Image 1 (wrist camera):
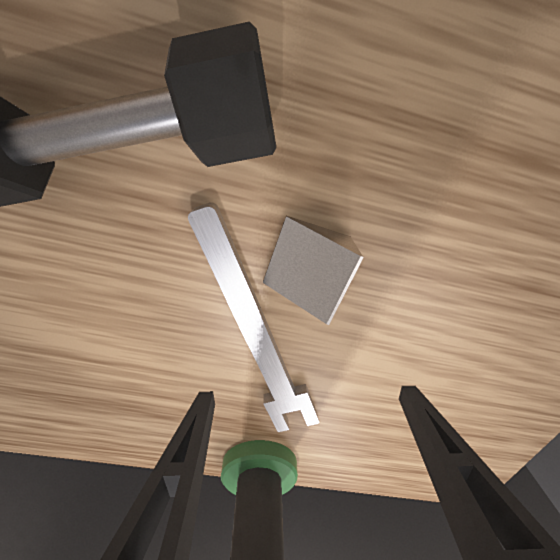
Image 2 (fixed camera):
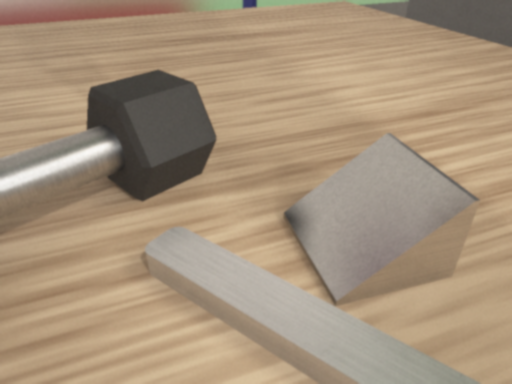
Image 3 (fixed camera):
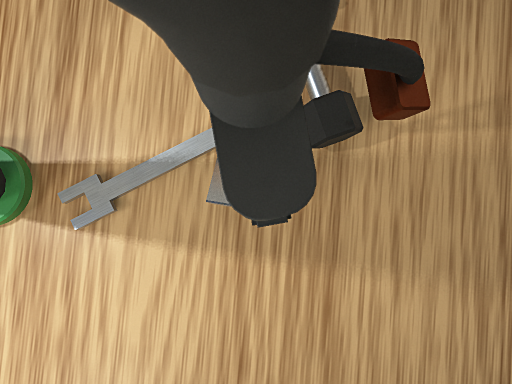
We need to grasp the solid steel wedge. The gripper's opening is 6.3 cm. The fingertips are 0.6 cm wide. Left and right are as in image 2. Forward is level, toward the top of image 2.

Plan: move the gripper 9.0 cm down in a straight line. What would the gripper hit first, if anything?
Nothing
